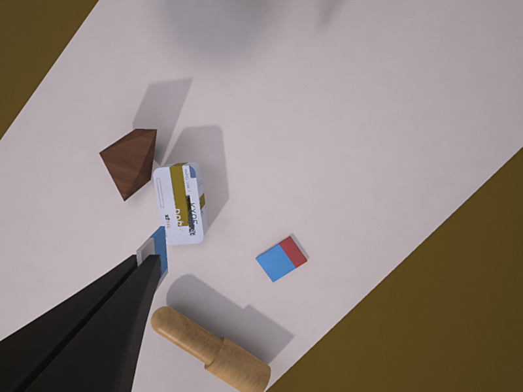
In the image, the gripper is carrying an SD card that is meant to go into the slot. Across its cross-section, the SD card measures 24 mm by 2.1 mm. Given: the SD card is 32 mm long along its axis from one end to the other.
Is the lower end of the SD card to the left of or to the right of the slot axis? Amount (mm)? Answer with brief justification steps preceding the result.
Leading end at (164, 249), slot at (190, 212)
Gap along the axis ≈ 69.9 mm
Pushed straight in, it lands at (194, 211)
Its miss has a component of 4.2 px to the right
Scale that way ≈ 1.45 px/mm
Offset = 4.2 / 1.45 = 2.9 mm
Answer: Right, 2.9 mm

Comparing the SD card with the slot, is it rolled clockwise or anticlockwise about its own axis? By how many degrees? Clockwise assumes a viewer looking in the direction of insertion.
Clockwise, 5°

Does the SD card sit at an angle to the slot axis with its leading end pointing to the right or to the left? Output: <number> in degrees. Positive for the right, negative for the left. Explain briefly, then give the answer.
Leading end at (164, 249)
10 mm back along its center line: (158, 257)
If it were straight, that would be at (158, 257)
The difference has a component of 0.1 px to the right
At about 2.18 px/mm, that's 0.1 / 2.18 = 0.0 mm
Its tail end leans asin(0.0 / 10) = 0° that way
Answer: 0

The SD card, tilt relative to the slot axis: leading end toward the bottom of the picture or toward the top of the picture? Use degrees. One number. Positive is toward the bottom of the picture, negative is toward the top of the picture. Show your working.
Leading end at (164, 249)
10 mm back along its center line: (158, 257)
If it were straight, that would be at (158, 257)
The difference has a component of 0.1 px toward the bottom of the picture
At about 2.04 px/mm, that's 0.1 / 2.04 = 0.0 mm
Its tail end leans asin(0.0 / 10) = 0° that way
Answer: 0

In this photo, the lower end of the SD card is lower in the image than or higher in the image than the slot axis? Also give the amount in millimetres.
Higher, 1.0 mm

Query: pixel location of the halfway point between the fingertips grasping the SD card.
(148, 262)

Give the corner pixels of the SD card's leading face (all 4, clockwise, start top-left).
(160, 225), (165, 225), (168, 272), (164, 272)

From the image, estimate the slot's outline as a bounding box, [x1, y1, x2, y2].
[185, 195, 194, 229]

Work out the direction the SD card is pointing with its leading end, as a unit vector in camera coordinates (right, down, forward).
[0.00, -0.23, 0.97]

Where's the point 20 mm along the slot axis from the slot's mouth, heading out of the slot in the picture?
(183, 221)
